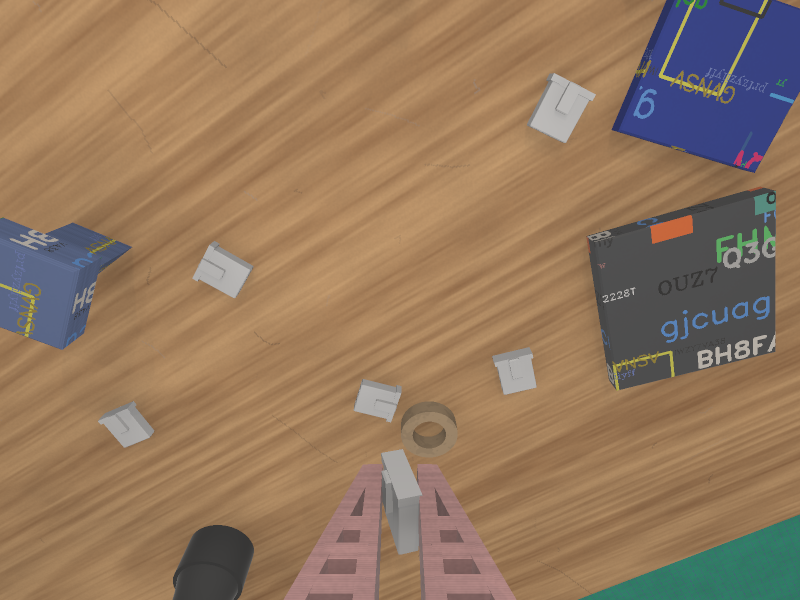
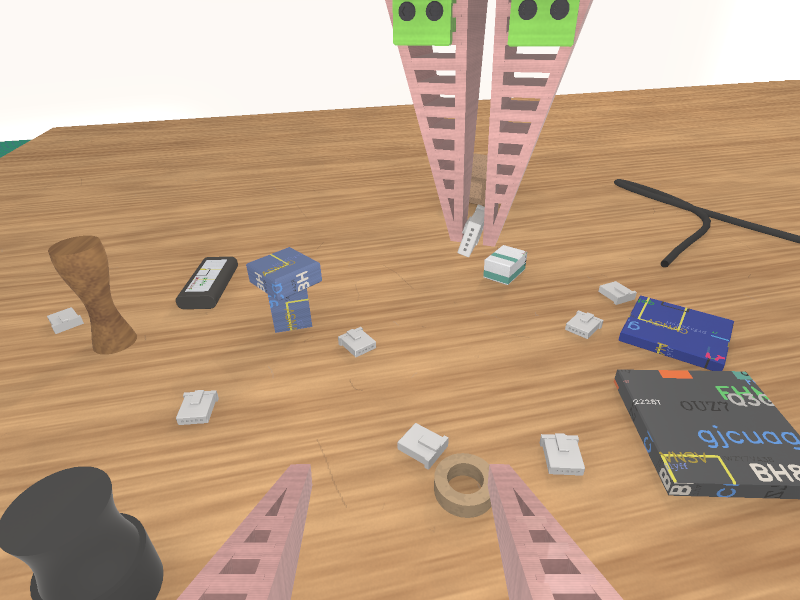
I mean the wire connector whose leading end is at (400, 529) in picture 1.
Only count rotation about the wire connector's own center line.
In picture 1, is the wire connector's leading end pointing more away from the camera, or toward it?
Away
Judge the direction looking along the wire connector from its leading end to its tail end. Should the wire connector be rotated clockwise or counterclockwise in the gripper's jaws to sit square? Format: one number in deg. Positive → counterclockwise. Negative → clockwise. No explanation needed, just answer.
15
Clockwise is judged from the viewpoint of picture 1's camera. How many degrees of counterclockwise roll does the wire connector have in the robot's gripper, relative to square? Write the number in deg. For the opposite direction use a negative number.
15
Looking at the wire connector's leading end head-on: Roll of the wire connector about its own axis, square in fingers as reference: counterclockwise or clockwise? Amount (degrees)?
15° clockwise
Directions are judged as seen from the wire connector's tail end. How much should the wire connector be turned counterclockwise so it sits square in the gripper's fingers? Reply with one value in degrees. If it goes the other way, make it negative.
-15
